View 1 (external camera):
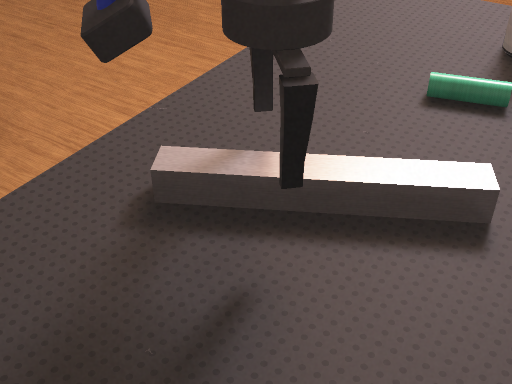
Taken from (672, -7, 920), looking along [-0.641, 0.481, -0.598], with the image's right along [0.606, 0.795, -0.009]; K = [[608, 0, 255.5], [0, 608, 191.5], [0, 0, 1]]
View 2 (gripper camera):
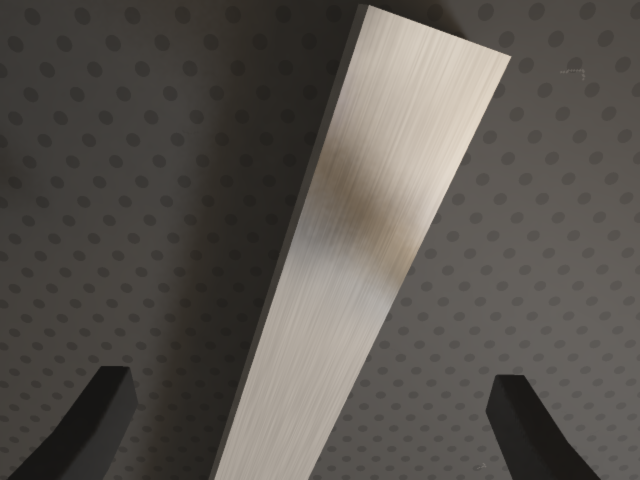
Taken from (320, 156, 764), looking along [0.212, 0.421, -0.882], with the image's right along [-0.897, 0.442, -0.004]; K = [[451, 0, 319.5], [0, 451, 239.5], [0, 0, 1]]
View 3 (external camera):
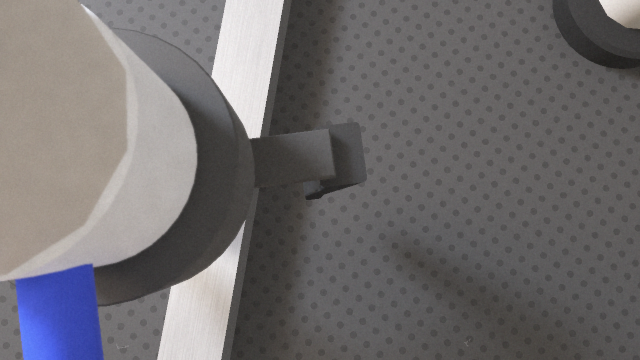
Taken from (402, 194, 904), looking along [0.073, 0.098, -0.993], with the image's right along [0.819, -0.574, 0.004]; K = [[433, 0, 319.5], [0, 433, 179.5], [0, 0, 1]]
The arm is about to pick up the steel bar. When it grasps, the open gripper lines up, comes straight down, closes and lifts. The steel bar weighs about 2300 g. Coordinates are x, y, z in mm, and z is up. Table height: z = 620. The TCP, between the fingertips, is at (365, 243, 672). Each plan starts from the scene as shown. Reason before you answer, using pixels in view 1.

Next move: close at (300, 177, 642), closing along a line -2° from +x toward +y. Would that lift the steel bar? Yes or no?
Open fingertips: (134, 139) and (193, 197)
Their height above the table: 22 mm
Way in: clear.
The fingers overlap it by 9 mm from their tips.
They meet a corner or a slope.
That's too steep for friction to hold.
Answer: No

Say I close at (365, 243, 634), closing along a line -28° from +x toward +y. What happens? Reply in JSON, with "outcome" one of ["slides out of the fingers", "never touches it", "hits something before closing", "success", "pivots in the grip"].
Open fingertips: (264, 149) and (288, 223)
Their height above the table: 14 mm
Way in: clear.
The fingers overlap it by 18 mm from their tips.
Width at the pads: 40 mm
Once gripped, the pads press on it about 15° from head-on.
Weight: about 2300 g
Center of mass: (319, 183), 35 mm horizontally from the middle of where it's gripped
That's more twist than the pads can resist.
Answer: {"outcome": "pivots in the grip"}
